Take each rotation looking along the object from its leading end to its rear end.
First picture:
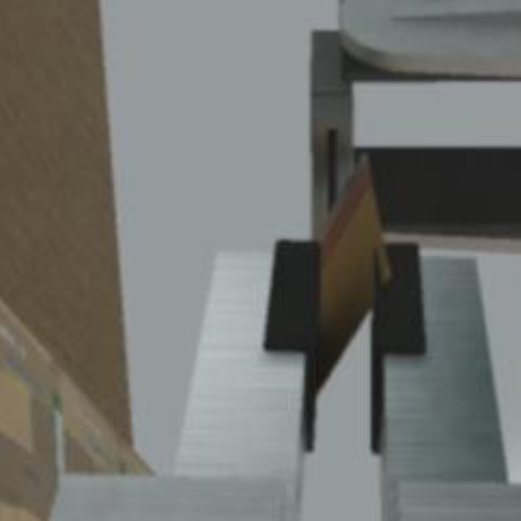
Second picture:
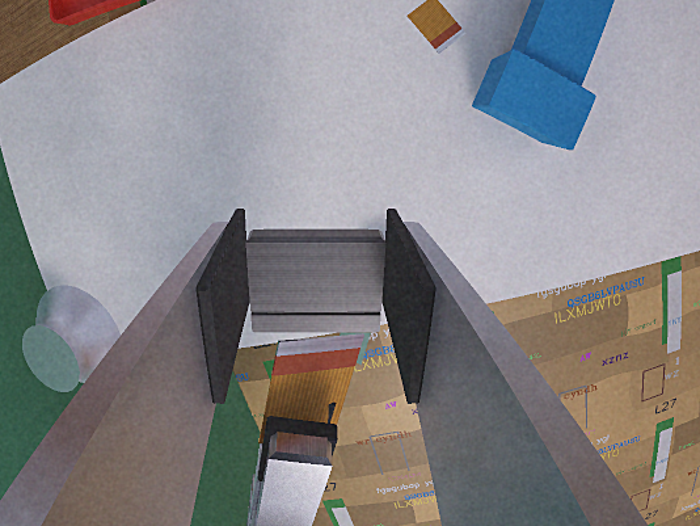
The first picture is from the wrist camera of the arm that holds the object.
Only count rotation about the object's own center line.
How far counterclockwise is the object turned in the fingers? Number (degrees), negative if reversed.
26
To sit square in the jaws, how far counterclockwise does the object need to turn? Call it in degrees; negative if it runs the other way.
-26
